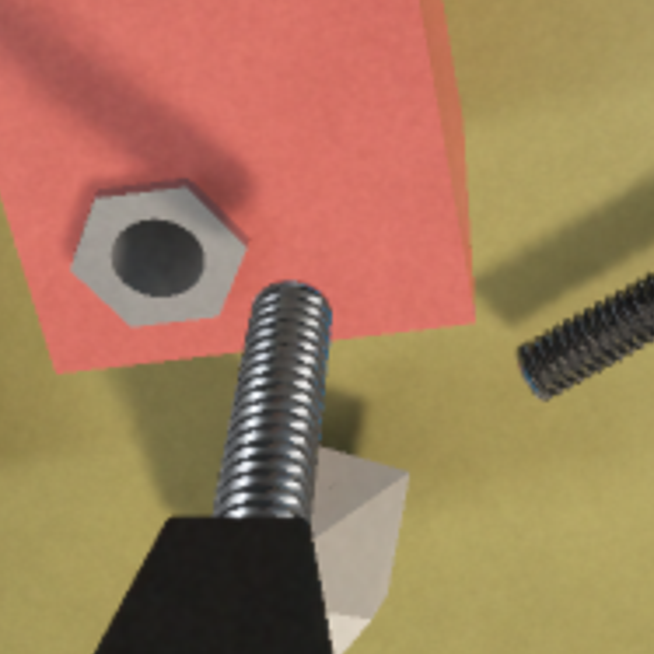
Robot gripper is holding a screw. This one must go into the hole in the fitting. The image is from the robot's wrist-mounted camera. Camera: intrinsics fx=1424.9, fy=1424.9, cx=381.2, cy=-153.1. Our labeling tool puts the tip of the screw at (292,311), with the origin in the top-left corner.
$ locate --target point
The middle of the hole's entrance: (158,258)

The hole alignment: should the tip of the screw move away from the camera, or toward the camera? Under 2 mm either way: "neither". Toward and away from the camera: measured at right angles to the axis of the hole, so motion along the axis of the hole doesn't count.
Away
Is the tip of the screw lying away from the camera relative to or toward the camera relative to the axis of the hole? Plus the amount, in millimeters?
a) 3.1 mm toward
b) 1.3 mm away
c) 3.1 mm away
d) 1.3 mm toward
a
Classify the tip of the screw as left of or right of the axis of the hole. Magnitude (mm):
13.7 mm right
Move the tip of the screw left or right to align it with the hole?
Left
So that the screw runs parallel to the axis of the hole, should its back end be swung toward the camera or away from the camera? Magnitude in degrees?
0 degrees
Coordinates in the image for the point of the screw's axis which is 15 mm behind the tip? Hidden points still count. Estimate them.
(274,429)
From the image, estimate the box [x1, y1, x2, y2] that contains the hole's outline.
[111, 219, 205, 297]
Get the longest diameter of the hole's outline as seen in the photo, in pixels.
95
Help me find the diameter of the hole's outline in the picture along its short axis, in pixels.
77
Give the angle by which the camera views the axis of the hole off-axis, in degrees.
39
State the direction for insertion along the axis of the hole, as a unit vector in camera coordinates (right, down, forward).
[0.02, -0.36, 0.93]
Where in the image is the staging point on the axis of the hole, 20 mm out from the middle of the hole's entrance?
(119,404)
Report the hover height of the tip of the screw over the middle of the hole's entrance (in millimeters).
8.1
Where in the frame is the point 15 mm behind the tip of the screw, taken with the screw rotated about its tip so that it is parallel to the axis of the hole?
(278,429)
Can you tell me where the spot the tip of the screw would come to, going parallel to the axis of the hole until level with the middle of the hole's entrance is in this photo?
(298,257)
